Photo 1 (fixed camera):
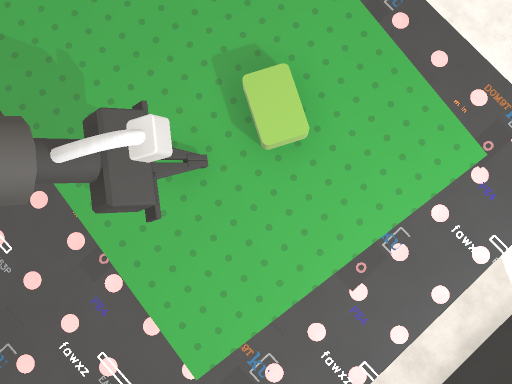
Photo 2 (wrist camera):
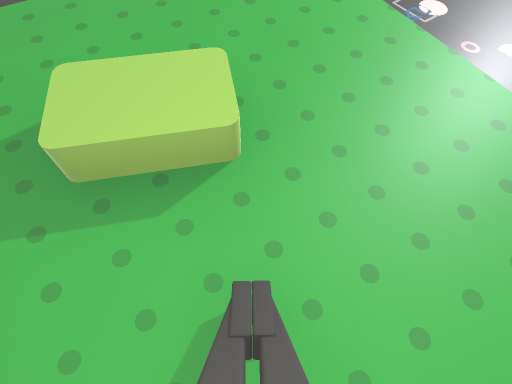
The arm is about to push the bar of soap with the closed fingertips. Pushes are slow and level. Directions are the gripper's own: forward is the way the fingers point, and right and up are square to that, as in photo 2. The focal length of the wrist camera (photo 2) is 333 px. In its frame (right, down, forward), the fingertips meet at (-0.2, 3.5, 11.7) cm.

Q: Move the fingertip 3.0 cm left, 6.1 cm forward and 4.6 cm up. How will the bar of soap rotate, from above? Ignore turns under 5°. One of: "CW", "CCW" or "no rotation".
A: CCW
